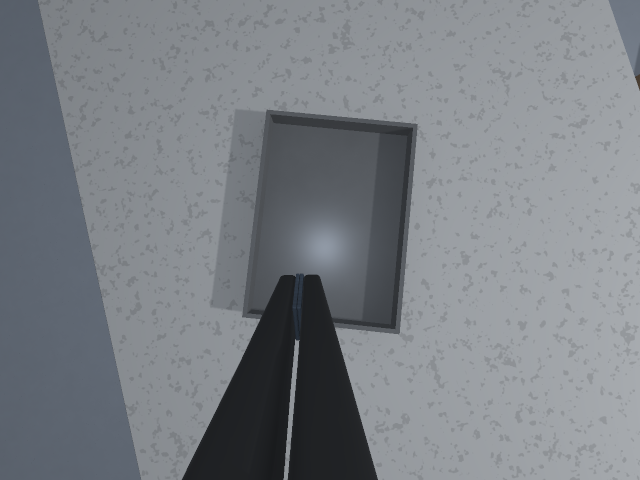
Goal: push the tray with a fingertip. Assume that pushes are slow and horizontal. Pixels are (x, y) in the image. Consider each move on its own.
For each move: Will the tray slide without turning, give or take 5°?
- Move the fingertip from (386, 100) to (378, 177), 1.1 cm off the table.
No
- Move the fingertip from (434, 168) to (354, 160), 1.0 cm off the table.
No
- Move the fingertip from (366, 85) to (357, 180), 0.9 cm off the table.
No
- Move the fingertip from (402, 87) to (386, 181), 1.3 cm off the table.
No
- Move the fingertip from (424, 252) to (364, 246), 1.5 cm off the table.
No
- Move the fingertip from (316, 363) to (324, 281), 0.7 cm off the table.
Yes
